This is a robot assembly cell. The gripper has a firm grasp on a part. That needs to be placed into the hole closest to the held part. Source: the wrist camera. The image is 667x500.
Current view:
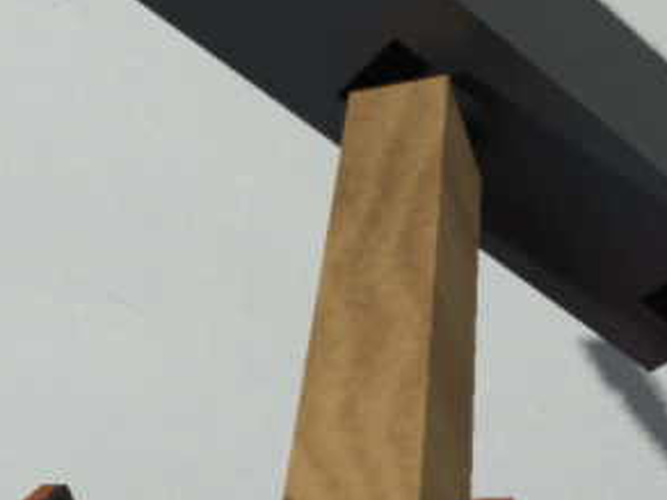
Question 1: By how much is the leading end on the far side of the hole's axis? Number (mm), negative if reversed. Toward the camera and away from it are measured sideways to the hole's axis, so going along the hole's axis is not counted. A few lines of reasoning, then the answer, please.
Leading end at (418, 134), hole at (419, 109)
Gap along the axis ≈ 3.6 mm
Pushed straight in, it lands at (422, 119)
Its miss has a component of 8.7 px away from the camera
Scale that way ≈ 5.01 px/mm
Offset = 8.7 / 5.01 = 1.7 mm
Final answer: 1.7
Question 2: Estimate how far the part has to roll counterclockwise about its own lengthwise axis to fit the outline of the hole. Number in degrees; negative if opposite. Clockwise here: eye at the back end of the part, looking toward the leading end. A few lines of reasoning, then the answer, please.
Across its leading end, its midline runs from (376, 141) to (460, 127)
Matched to the hole, that would run from (391, 158) to (445, 108)
So it's rolled about 36° clockwise
Final answer: 36
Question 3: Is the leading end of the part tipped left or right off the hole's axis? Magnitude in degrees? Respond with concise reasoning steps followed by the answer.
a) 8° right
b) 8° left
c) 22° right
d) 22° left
Leading end at (418, 134)
50 mm back along its center line: (393, 404)
If it were straight, that would be at (335, 398)
The difference has a component of 57.0 px right
At about 8.36 px/mm, that's 57.0 / 8.36 = 6.8 mm
Its back end leans asin(6.8 / 50) = 8° that way, so its leading end points left
Final answer: b
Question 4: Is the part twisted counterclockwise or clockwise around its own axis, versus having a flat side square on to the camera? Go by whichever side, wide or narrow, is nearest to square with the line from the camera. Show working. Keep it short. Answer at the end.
Across its leading end, its midline runs from (376, 141) to (460, 127)
Square to the camera, that would run from (374, 129) to (461, 138)
So it's rolled about 20° counterclockwise
Final answer: counterclockwise
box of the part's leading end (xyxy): [357, 77, 475, 186]
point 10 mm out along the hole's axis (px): (405, 151)
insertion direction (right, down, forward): [0.15, -0.72, 0.68]
